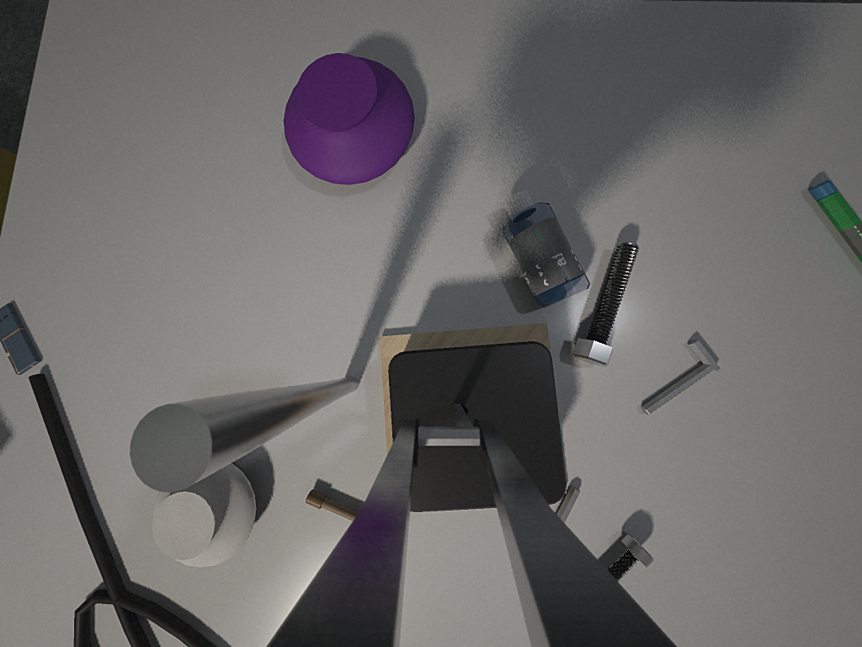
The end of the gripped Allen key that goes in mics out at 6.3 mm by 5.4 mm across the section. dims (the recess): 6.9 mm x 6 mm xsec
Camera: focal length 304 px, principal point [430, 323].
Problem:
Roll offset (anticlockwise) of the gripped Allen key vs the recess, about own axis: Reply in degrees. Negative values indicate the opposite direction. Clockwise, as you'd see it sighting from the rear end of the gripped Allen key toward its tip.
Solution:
-4.5
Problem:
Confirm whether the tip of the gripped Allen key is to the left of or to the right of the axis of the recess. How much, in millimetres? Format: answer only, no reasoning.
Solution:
Left, 2.2 mm
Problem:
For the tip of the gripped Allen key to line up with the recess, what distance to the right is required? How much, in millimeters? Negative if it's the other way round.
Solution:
+2.2
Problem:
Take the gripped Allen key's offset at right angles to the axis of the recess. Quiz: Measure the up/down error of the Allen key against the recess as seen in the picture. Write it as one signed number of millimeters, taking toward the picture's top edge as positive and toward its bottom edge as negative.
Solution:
+1.3 mm
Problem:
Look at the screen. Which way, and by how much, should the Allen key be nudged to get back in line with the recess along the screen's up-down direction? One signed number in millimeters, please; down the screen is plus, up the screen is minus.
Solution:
+1.3 mm
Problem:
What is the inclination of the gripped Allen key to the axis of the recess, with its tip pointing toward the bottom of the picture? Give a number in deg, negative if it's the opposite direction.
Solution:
+0.2
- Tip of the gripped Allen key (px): [457, 408]
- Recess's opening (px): [461, 411]
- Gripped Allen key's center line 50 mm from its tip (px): [469, 436]
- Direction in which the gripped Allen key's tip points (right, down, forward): [0.00, 0.09, 1.00]
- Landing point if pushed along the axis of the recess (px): [456, 408]
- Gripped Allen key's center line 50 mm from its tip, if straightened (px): [461, 437]
